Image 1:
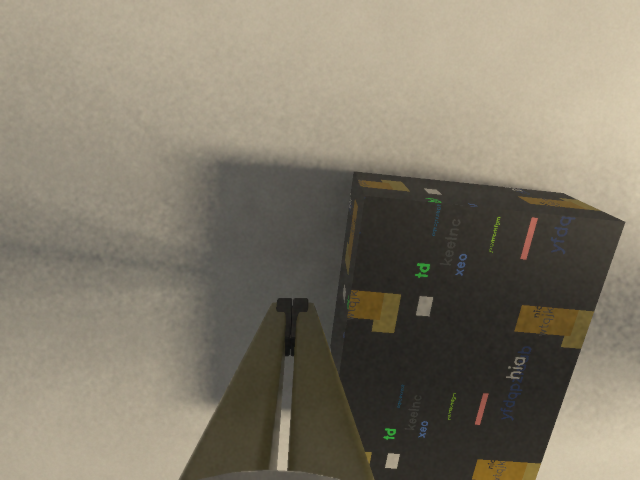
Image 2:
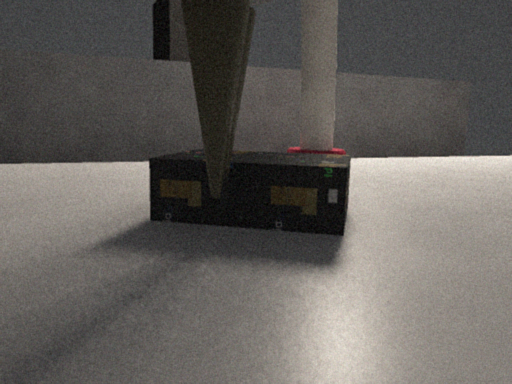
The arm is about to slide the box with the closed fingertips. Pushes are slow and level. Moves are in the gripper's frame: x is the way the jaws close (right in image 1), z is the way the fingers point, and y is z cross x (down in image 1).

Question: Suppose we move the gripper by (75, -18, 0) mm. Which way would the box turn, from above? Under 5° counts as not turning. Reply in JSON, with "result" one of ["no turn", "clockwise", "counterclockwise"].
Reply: {"result": "clockwise"}

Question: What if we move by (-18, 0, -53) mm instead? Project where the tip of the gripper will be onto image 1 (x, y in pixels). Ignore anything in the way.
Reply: (224, 392)

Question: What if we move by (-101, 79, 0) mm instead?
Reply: (69, 460)
